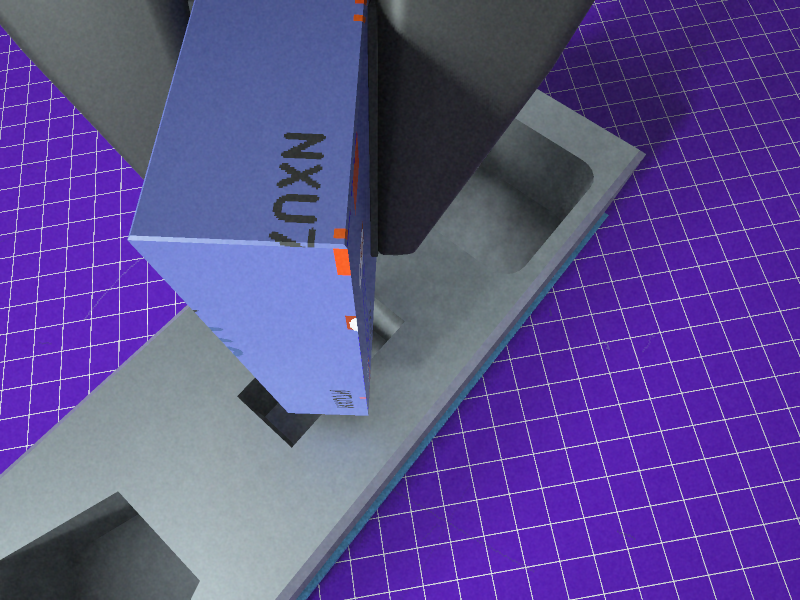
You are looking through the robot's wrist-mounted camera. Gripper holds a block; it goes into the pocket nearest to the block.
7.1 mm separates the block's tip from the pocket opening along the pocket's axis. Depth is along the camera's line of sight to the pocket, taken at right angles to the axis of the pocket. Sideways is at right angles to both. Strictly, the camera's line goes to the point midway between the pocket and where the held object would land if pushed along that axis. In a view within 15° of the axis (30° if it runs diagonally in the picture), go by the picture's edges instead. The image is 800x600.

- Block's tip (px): (335, 329)
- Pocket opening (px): (323, 357)
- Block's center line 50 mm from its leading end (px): (294, 162)
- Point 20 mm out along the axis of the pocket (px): (308, 323)
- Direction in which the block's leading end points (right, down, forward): [-0.04, 0.39, 0.92]
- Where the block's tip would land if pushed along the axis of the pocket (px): (339, 340)
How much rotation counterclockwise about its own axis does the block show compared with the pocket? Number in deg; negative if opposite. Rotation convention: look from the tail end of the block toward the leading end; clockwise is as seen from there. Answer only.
38.5
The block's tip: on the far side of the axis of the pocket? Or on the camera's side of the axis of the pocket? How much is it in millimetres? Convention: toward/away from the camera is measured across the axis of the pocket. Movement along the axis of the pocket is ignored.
Far side, 2 mm
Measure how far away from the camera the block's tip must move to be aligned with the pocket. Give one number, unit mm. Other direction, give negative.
-2
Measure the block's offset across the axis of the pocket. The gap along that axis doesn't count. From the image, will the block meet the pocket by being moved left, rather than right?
Yes
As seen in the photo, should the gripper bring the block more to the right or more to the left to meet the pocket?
It should bring it more to the left.
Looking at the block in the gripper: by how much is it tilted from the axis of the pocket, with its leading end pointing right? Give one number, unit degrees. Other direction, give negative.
-1.1
